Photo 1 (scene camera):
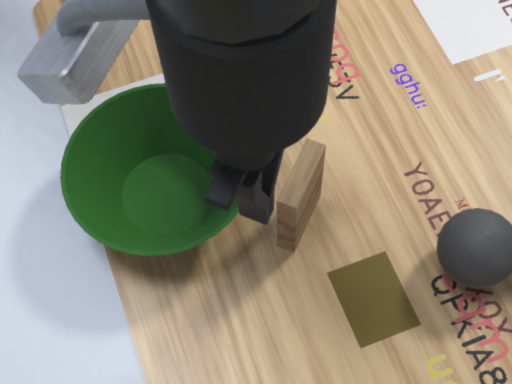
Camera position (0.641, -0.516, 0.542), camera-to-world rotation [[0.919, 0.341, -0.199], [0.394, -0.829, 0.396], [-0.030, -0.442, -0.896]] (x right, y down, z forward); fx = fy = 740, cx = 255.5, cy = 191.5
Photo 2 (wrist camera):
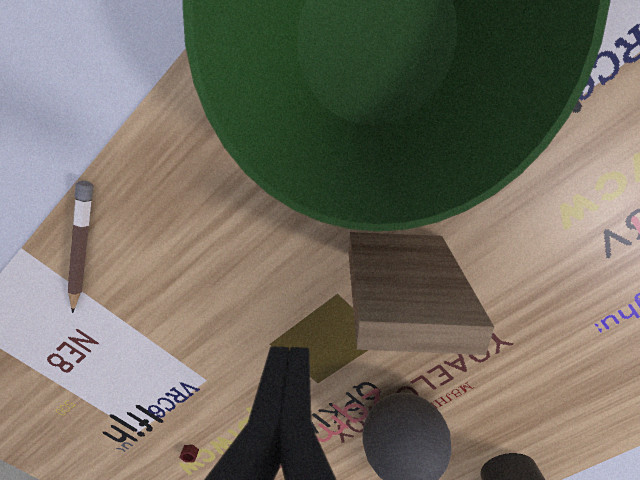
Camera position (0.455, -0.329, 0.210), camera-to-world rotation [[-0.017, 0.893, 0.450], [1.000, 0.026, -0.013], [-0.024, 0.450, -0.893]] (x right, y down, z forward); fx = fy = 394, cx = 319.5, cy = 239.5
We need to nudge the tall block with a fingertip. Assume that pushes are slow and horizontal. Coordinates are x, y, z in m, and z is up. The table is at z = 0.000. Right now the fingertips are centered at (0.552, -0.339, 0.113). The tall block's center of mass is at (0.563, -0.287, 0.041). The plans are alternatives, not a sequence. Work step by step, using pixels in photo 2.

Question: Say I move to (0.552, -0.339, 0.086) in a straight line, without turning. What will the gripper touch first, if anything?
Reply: Path of the gripper's tip: (289, 369) to (296, 317)
Height above the table: 0.113 m to 0.086 m
Nothing is in the way.
Answer: Nothing

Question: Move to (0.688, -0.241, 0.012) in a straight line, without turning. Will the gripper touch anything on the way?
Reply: Path of the gripper's tip: (289, 369) to (444, 410)
Height above the table: 0.113 m to 0.012 m
After 0.154 m, a finger hits the ball at (416, 415).
Answer: Yes.

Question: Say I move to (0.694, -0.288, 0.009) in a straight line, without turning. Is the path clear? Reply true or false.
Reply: Path of the gripper's tip: (289, 369) to (376, 410)
Height above the table: 0.113 m to 0.009 m
After 0.151 m, a finger hits the ball at (377, 420).
Answer: false
